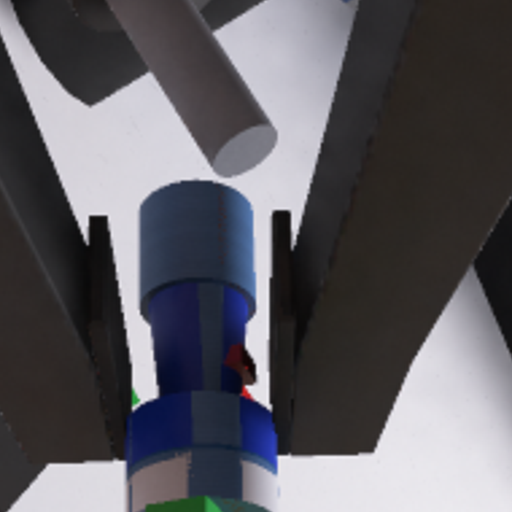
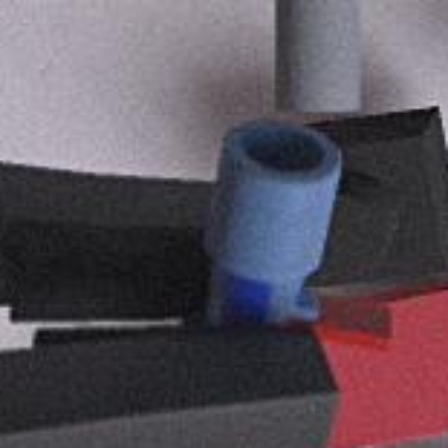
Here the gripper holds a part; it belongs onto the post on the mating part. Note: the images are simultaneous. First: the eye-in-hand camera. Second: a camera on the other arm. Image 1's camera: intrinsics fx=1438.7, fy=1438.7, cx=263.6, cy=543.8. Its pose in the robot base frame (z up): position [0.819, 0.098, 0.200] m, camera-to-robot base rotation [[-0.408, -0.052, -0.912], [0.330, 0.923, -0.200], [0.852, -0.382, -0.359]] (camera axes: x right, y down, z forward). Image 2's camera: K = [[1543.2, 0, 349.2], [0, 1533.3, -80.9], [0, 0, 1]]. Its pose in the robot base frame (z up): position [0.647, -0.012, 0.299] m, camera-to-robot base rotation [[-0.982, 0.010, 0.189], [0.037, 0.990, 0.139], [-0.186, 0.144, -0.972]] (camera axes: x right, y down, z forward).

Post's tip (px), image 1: (245, 151)
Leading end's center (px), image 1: (195, 212)
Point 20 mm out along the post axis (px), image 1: (337, 294)
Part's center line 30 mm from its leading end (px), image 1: (201, 467)
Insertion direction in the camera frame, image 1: [-0.49, -0.83, 0.27]
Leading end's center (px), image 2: (282, 148)
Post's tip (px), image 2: (317, 109)
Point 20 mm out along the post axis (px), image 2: (316, 319)
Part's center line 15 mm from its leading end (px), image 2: (257, 270)
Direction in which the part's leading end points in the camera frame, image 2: [0.19, -0.91, -0.37]
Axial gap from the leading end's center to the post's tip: 4.6 mm
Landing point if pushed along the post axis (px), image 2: (282, 103)
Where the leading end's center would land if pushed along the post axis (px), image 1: (175, 179)
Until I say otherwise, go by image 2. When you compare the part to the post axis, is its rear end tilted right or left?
Left
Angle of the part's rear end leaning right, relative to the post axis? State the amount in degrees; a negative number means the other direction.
-10.2
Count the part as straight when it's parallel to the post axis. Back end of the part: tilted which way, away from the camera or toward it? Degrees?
Away from the camera, 25.7°
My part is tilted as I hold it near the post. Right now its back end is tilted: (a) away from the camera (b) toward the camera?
a
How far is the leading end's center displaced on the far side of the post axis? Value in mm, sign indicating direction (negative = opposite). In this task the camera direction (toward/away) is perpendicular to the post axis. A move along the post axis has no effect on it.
8.0
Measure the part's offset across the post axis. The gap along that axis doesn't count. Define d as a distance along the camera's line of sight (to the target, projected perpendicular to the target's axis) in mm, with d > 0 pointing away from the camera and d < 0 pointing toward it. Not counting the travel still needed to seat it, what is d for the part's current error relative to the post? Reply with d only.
8.0
